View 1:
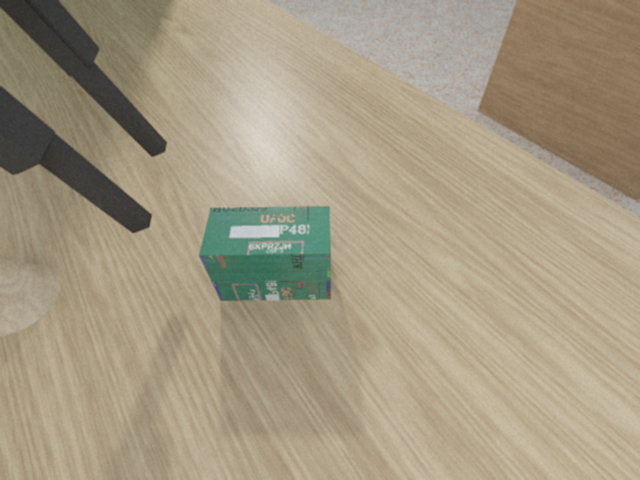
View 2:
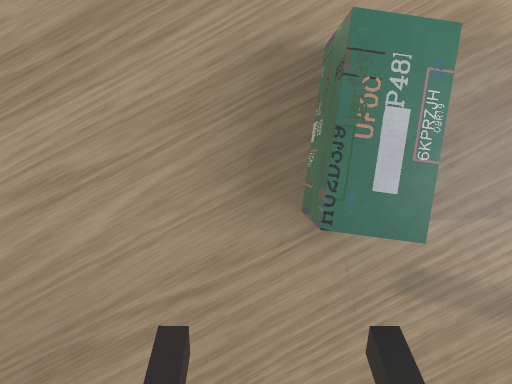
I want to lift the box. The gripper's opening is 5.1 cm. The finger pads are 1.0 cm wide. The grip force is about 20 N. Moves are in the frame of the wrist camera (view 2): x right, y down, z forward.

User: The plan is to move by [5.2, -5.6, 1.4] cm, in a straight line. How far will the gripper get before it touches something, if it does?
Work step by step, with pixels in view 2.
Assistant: Path of the gripper's tip: [278, 336] to [439, 146]
Height above the table: 5.7 cm to 3.9 cm
After 5.9 cm, a finger hits the box at [323, 212].
Answer: About 5.9 cm
